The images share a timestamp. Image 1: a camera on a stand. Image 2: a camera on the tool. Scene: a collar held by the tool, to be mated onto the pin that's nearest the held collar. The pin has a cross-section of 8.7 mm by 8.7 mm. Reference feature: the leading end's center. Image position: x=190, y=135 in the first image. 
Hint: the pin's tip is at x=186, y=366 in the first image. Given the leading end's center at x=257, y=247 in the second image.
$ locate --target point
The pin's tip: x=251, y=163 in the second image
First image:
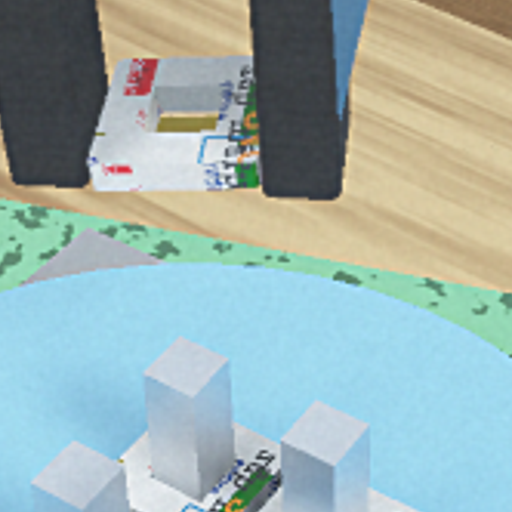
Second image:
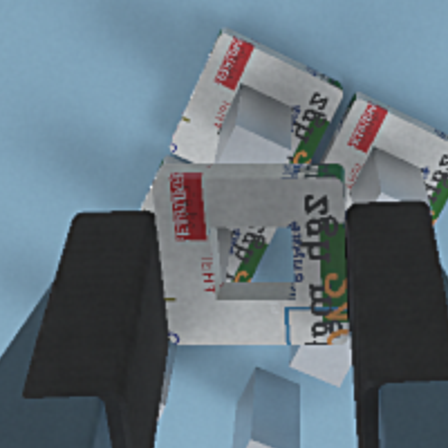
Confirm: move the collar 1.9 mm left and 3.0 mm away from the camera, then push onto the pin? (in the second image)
Not yet. Tilt the collar's tail end 4.5° right and 3.8° towards the camera, pivoting on its leading end. Twist it 28.0° clockwise, as seen from its tail end. Then make that move, and slide it straight on.
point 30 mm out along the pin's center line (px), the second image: x=242, y=240
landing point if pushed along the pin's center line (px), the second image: x=266, y=145
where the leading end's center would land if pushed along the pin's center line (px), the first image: x=205, y=353

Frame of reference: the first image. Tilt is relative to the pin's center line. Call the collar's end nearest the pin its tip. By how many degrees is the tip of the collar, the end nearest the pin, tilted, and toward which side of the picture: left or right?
5.6° to the right

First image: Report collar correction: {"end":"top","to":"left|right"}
{"end":"top","to":"right"}
